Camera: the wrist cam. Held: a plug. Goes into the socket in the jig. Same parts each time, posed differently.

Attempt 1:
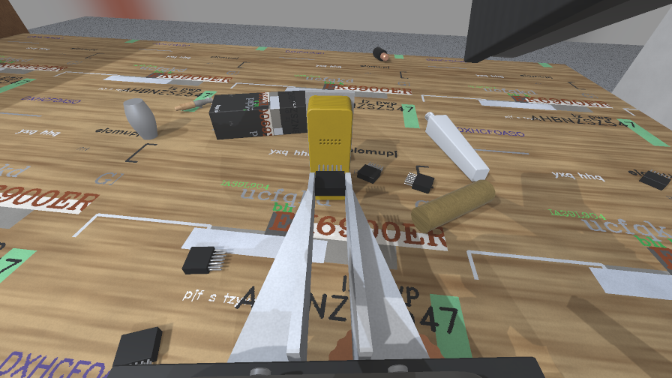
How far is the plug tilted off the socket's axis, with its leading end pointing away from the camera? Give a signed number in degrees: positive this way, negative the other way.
0
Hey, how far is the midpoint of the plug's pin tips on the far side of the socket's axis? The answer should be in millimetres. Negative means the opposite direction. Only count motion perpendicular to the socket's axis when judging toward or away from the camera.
0.0
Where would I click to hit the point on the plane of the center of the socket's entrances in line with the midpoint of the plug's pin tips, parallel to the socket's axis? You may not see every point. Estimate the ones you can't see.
(330, 142)
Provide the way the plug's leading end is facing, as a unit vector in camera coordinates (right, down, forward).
[-0.03, -0.67, 0.74]

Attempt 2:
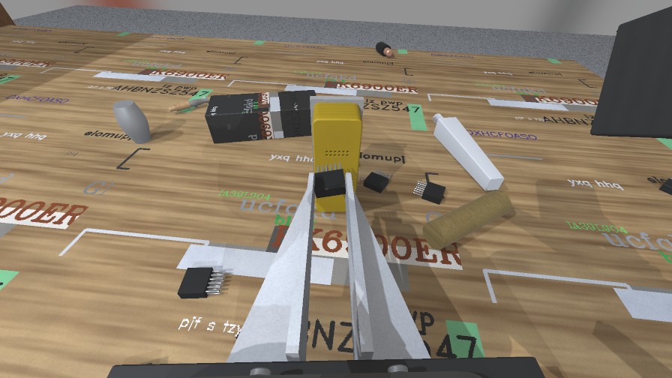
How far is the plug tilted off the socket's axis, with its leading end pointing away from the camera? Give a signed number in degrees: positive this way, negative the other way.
-1
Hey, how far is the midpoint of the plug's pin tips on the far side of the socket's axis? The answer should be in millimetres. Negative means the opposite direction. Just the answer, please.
1.5
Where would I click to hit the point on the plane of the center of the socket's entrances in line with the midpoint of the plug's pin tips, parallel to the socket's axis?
(329, 155)
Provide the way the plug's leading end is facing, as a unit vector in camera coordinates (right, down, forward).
[-0.05, -0.70, 0.71]

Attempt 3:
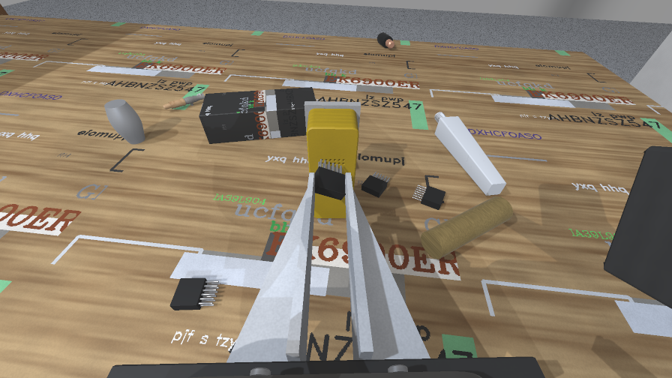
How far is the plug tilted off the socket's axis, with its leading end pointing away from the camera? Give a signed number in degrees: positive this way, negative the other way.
-6
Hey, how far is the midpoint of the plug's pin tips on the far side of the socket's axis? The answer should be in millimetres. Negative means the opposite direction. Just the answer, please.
-0.3
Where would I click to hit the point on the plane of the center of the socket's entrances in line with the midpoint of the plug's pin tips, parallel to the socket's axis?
(330, 161)
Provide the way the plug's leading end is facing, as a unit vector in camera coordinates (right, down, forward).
[-0.02, -0.78, 0.62]

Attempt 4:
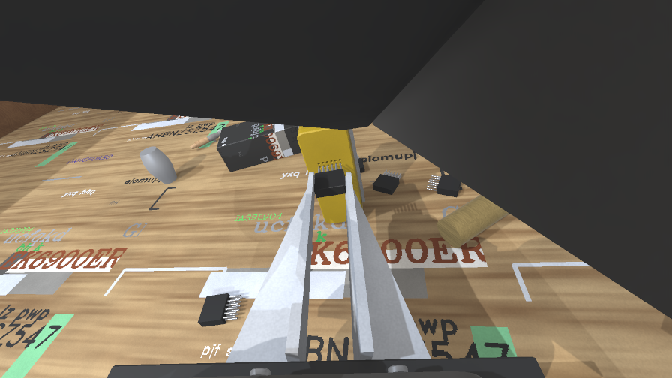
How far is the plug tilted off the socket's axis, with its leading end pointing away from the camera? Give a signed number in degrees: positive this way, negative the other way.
0
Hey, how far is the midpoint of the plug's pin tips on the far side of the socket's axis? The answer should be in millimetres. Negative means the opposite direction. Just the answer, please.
-0.1
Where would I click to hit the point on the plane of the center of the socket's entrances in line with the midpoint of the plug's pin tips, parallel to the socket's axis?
(330, 163)
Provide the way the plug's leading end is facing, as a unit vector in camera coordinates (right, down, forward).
[-0.03, -0.67, 0.74]

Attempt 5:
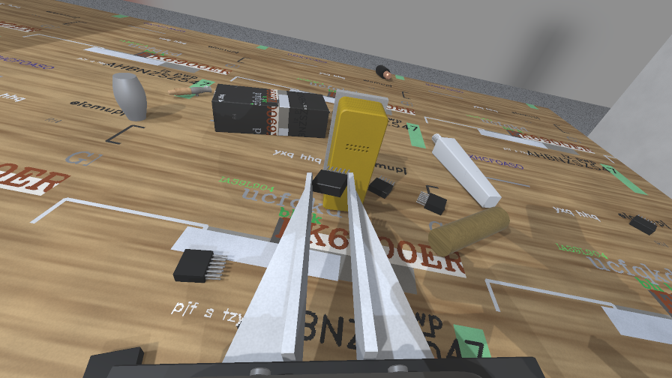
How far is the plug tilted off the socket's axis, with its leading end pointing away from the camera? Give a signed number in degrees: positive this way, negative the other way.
7
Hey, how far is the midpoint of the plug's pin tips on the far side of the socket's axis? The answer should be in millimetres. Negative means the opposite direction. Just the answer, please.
5.6
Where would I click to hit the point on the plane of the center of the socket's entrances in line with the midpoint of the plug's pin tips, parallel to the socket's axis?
(338, 158)
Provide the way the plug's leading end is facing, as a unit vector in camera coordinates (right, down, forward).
[0.31, -0.54, 0.79]

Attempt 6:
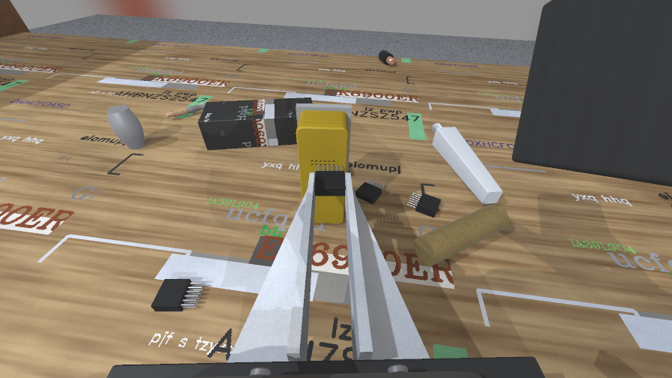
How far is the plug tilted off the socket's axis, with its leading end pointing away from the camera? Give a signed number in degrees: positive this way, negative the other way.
0
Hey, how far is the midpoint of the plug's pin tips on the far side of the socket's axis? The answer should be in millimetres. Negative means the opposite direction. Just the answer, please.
1.5
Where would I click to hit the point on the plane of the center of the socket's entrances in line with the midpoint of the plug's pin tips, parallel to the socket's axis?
(330, 165)
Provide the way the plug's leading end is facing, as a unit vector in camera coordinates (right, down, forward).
[-0.03, -0.67, 0.74]

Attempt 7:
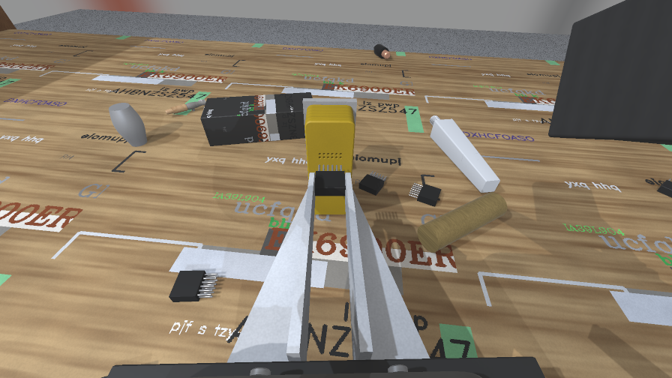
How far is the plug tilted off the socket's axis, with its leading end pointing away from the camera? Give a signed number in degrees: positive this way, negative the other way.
1
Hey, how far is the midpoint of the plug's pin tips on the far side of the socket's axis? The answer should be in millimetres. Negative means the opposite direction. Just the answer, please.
1.5
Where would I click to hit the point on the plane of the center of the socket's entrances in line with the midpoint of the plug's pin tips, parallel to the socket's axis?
(330, 157)
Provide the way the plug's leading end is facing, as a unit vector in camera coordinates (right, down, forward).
[-0.03, -0.67, 0.74]

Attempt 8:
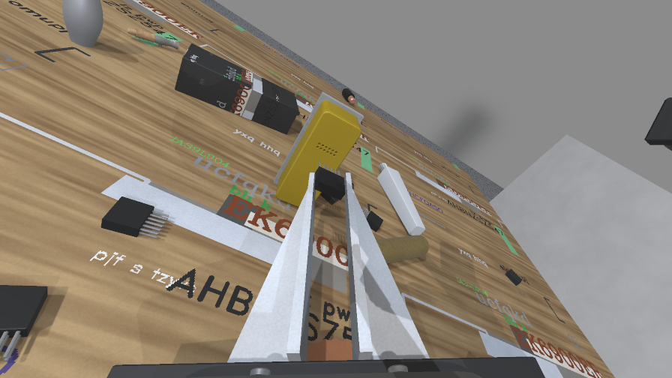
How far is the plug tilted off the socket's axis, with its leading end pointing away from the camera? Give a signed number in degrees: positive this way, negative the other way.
0
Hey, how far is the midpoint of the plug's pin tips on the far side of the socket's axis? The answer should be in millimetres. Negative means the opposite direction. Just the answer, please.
0.0
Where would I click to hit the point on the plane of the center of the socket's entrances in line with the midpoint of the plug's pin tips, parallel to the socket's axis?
(326, 149)
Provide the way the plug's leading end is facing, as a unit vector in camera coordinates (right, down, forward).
[-0.08, -0.61, 0.79]
